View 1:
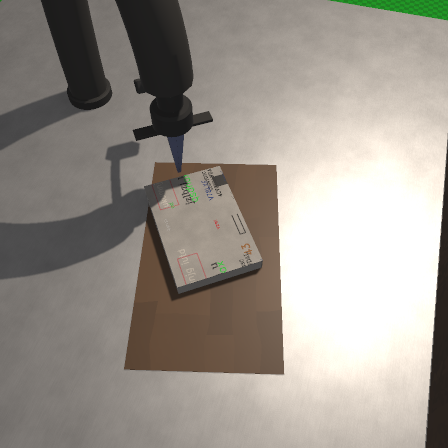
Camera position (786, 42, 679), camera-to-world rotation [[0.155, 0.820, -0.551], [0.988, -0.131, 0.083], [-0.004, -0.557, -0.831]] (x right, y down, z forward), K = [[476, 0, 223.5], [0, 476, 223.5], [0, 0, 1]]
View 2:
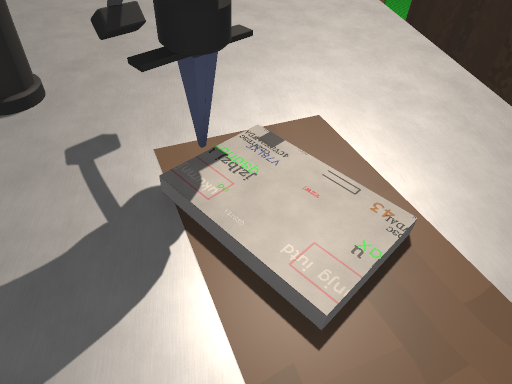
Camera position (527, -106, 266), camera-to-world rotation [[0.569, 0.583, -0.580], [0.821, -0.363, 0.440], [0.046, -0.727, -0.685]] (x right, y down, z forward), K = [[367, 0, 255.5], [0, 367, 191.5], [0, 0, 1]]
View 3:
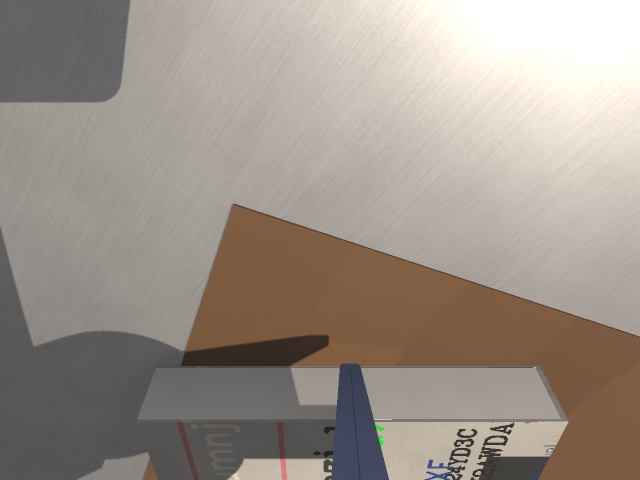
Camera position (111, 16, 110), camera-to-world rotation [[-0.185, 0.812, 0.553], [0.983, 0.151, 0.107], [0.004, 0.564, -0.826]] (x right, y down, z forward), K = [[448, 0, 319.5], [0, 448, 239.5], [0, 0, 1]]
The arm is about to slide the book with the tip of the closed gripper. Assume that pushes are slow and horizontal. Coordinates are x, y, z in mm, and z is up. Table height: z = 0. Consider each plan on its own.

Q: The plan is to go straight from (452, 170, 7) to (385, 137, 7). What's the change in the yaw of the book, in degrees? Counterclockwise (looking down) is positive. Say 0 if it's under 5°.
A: 8

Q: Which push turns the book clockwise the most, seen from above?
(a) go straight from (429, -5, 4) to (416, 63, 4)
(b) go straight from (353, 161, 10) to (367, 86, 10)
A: (b)

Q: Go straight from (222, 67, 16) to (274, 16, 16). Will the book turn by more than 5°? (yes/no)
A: yes

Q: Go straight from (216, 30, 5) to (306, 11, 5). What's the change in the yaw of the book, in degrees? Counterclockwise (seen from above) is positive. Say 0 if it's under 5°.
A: 20

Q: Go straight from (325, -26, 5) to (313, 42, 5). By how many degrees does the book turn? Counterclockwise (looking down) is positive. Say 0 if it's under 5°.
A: -14

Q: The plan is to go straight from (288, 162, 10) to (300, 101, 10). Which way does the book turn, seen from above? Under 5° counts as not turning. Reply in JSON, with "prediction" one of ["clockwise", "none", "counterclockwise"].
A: {"prediction": "counterclockwise"}

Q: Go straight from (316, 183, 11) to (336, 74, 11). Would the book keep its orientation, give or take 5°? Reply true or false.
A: true

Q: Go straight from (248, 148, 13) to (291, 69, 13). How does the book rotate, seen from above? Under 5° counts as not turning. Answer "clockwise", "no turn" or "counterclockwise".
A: counterclockwise
